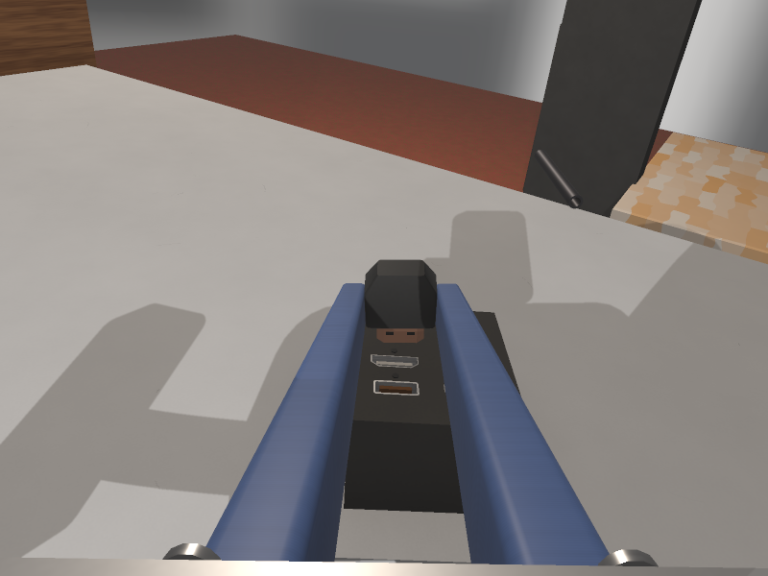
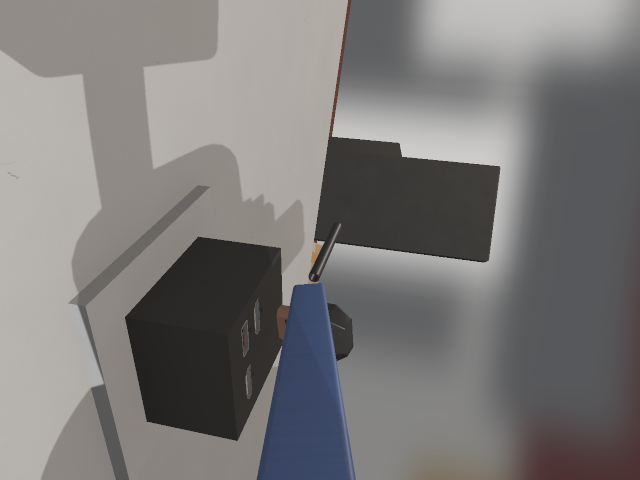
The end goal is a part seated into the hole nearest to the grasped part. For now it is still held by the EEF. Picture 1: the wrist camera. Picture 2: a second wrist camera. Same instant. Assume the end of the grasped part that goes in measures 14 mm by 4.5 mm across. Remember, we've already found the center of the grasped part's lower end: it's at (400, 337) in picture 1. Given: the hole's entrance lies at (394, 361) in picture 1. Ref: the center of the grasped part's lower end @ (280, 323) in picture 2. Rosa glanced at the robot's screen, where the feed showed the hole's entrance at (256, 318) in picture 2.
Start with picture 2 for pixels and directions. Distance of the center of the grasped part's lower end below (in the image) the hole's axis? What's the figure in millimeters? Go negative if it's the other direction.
1
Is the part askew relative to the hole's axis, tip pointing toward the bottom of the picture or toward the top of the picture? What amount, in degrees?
up, 2°
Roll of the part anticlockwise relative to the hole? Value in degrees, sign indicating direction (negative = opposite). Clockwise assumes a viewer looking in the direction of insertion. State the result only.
-2
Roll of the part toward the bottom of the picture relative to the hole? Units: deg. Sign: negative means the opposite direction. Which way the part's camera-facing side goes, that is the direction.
-2
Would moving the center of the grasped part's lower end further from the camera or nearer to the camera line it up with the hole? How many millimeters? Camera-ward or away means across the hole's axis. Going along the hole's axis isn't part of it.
nearer, 1 mm
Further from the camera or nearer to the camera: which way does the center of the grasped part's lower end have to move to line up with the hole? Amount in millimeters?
nearer, 1 mm
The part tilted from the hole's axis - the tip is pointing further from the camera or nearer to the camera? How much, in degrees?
further, 12°
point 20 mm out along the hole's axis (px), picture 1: (401, 307)
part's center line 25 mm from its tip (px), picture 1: (400, 274)
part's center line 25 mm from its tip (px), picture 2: (342, 336)
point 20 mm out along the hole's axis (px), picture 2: (308, 326)
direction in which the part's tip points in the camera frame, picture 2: [-0.91, -0.12, 0.39]
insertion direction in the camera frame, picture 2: [-0.97, -0.13, 0.20]
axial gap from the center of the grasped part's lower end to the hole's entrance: 9 mm
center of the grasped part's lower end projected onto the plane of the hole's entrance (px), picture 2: (256, 319)
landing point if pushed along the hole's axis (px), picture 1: (397, 361)
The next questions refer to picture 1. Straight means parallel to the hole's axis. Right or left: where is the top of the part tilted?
left
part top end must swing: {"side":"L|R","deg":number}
{"side":"R","deg":5}
